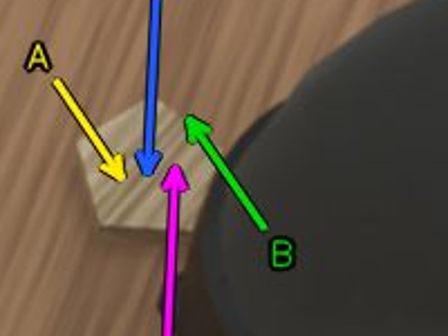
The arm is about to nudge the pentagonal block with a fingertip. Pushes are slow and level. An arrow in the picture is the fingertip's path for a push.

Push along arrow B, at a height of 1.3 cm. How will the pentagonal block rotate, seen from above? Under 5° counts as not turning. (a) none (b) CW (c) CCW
c

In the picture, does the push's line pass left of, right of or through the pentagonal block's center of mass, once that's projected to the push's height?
Right of it

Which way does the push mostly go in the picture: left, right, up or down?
up

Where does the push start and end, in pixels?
From [263, 227] to [189, 120]
